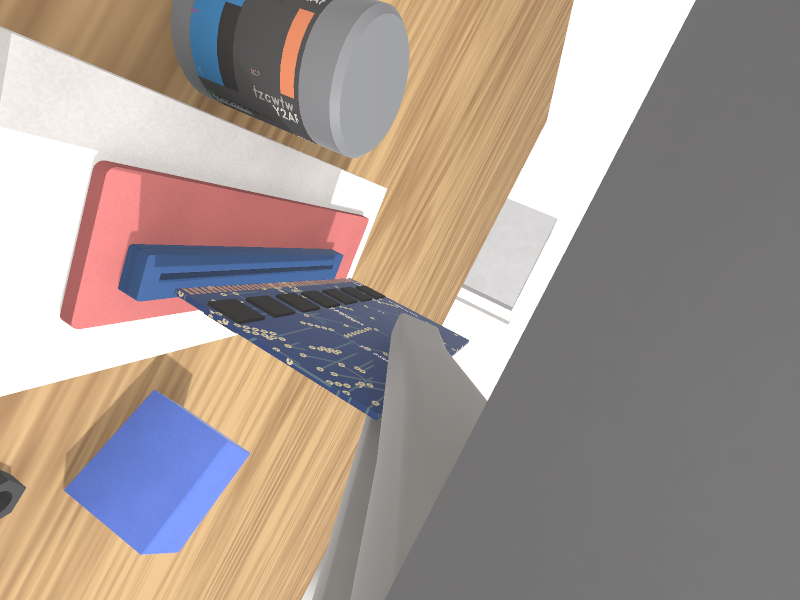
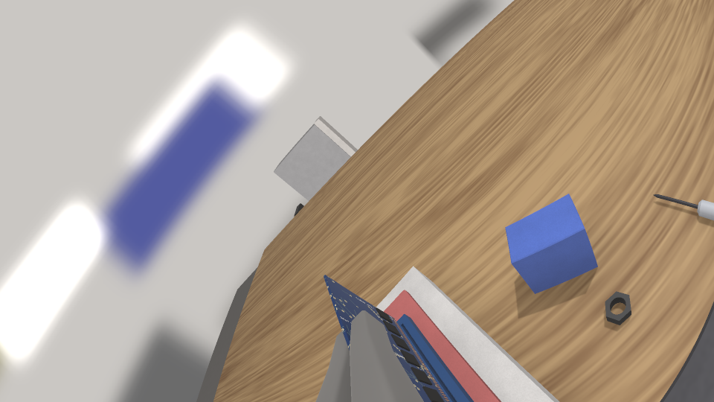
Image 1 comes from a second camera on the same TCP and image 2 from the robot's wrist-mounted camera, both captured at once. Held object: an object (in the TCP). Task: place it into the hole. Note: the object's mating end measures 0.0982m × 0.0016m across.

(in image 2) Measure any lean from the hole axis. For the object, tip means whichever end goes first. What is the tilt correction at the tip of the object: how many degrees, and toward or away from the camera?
2° toward the camera
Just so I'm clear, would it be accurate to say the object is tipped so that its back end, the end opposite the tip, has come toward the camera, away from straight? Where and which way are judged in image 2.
Yes
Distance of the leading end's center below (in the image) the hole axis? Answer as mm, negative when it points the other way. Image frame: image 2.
1
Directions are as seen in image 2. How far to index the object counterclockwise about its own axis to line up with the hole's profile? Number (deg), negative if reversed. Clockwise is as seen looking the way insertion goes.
1
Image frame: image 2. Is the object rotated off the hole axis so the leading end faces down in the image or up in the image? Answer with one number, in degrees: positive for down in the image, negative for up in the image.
-1
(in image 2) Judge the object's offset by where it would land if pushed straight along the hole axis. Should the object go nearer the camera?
No
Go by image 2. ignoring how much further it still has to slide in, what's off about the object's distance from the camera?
it's too close
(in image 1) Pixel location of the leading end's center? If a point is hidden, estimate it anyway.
(287, 283)
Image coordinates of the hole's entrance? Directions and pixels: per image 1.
(272, 271)
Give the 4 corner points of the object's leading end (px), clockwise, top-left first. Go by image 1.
(183, 287), (347, 278), (346, 281), (181, 293)
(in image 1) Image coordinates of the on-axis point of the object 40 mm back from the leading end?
(378, 333)
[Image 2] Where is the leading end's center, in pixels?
(424, 366)
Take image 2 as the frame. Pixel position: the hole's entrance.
(431, 368)
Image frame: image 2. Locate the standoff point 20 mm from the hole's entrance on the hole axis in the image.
(410, 358)
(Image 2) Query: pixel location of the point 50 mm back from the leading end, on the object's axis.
(363, 337)
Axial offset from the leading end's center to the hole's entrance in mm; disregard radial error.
9 mm
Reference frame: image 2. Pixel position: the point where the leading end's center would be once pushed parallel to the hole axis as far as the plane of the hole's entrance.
(433, 370)
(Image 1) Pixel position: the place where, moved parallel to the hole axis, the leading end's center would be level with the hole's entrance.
(267, 272)
